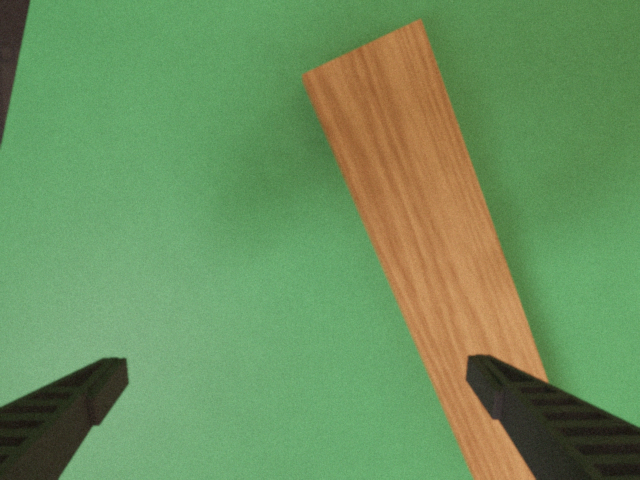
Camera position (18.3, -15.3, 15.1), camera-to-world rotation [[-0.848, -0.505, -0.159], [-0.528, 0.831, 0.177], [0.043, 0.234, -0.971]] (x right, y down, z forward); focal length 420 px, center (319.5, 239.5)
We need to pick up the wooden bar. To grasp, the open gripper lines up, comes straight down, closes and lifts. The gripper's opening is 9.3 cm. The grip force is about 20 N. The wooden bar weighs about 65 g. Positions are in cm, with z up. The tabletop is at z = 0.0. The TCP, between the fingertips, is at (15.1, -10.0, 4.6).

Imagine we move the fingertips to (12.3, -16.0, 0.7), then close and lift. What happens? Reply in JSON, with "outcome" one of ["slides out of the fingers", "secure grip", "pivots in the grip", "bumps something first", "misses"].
{"outcome": "secure grip"}
